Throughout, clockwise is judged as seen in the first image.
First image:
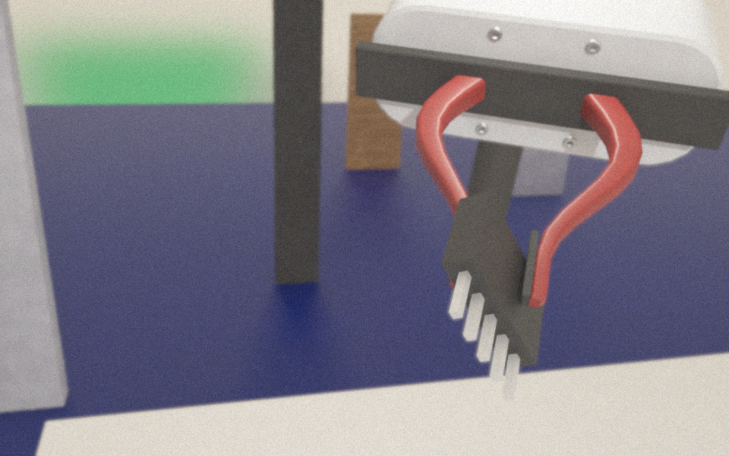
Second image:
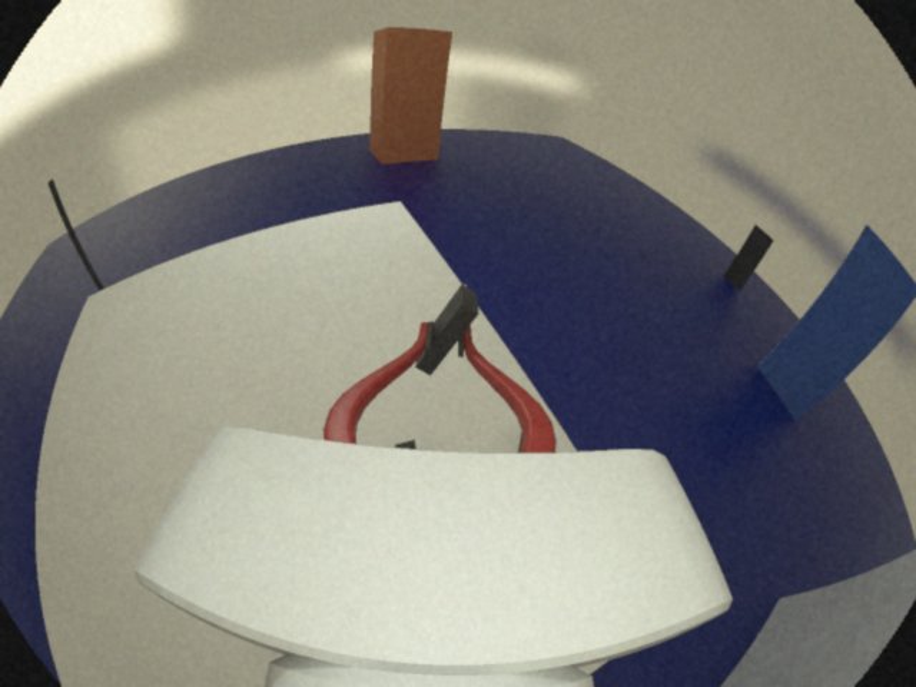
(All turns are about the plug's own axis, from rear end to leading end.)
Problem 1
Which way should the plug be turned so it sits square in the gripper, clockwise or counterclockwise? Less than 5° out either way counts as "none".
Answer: clockwise
